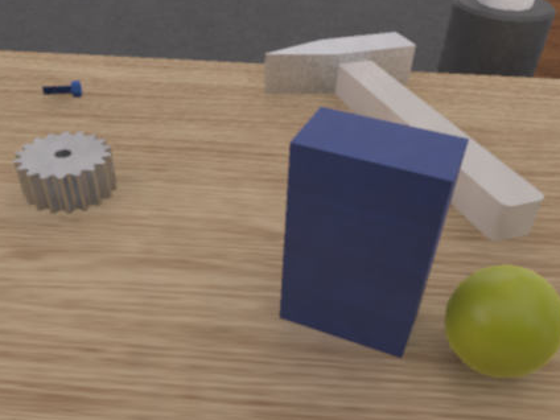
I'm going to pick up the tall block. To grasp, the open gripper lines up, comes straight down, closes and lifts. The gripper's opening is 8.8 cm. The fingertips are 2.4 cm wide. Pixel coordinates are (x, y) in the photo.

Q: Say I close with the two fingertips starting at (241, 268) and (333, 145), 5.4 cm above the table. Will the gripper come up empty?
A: No
